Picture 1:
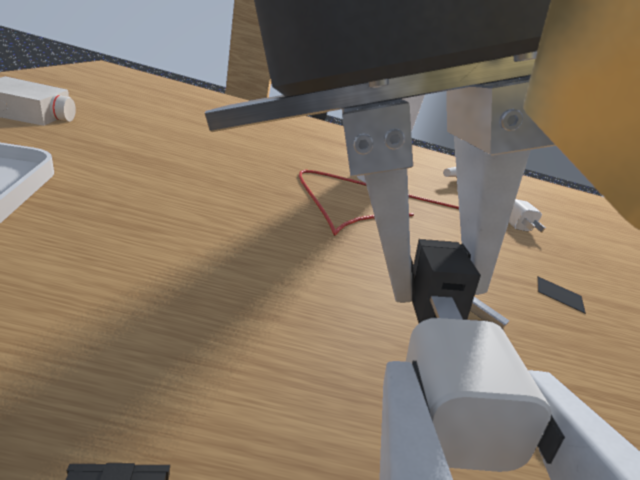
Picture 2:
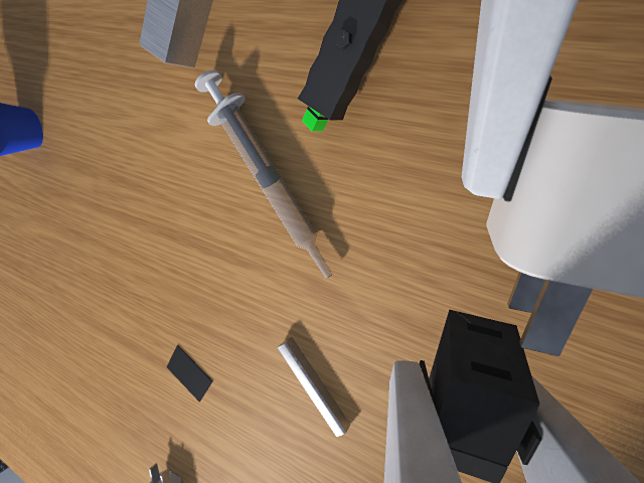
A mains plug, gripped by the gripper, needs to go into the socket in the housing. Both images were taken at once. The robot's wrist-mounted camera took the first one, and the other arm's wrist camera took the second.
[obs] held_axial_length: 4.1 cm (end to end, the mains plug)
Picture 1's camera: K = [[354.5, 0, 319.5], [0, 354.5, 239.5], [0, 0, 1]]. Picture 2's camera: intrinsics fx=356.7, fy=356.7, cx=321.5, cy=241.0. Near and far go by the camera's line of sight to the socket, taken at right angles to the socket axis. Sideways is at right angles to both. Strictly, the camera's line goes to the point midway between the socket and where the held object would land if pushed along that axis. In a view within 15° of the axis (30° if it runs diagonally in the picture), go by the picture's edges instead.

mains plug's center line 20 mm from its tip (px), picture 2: (569, 237)
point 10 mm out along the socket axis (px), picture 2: (502, 310)
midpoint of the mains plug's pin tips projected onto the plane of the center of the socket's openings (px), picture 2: (517, 357)
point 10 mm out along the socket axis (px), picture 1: (457, 322)
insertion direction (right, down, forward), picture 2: [-0.08, 0.89, 0.44]
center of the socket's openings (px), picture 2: (487, 349)
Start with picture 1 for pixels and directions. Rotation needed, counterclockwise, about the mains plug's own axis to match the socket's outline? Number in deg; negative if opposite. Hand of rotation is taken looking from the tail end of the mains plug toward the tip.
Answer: -1
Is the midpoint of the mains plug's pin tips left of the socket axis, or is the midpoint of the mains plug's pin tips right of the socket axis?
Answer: left
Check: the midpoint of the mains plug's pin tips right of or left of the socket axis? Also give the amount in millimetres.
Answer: 5 mm left
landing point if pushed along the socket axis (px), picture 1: (431, 300)
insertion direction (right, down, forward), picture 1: [0.05, -0.44, 0.90]
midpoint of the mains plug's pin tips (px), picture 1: (437, 314)
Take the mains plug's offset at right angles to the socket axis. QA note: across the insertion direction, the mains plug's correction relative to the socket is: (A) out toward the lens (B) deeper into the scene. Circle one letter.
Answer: B
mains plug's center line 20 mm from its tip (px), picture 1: (455, 362)
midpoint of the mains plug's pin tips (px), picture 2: (530, 328)
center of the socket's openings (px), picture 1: (449, 302)
